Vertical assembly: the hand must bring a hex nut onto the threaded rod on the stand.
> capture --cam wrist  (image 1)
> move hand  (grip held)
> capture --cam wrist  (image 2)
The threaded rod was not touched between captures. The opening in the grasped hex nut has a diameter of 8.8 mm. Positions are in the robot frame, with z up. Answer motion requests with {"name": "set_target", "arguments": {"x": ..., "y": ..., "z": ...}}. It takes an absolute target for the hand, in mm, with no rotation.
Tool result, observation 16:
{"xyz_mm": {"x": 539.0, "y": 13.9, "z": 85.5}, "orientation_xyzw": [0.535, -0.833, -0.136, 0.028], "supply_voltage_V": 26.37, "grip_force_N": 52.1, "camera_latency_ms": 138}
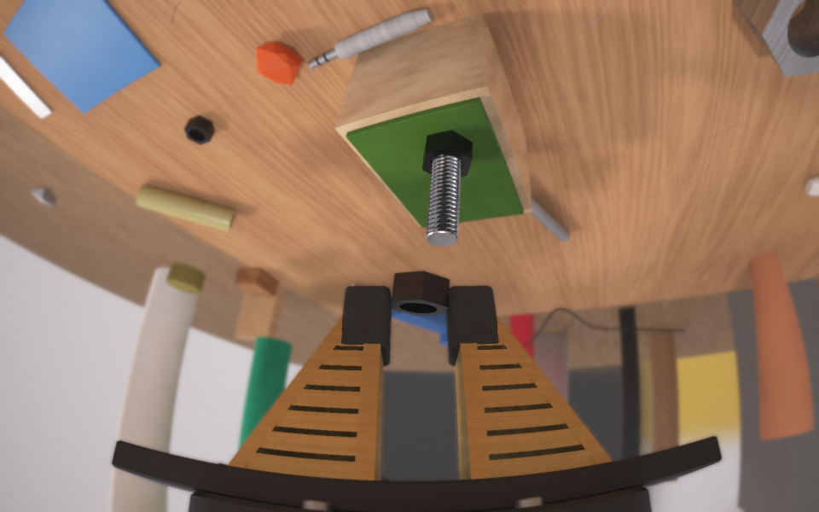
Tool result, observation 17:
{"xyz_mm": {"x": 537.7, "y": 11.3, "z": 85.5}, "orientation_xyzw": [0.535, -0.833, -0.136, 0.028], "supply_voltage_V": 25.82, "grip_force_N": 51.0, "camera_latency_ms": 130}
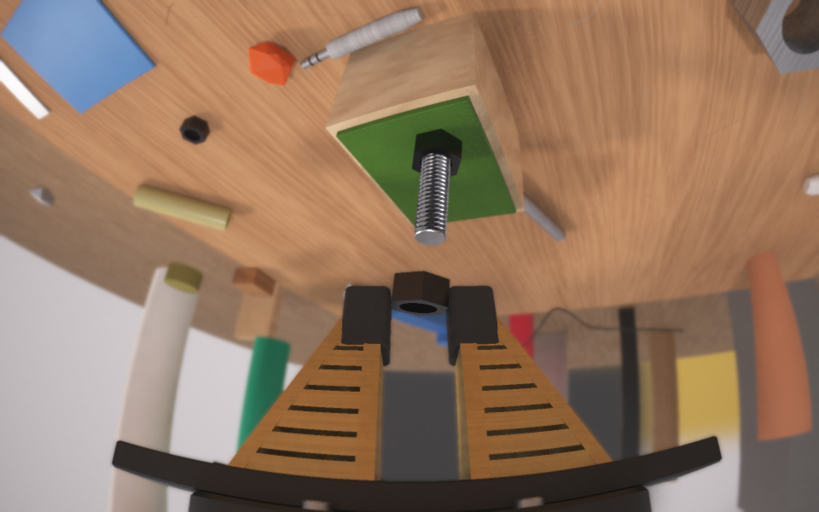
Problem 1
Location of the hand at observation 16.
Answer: {"x": 539.0, "y": 13.9, "z": 85.5}
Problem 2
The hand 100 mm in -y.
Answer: {"name": "set_target", "arguments": {"x": 537.7, "y": -88.7, "z": 85.5}}
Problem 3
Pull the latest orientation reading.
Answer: [0.535, -0.833, -0.136, 0.028]
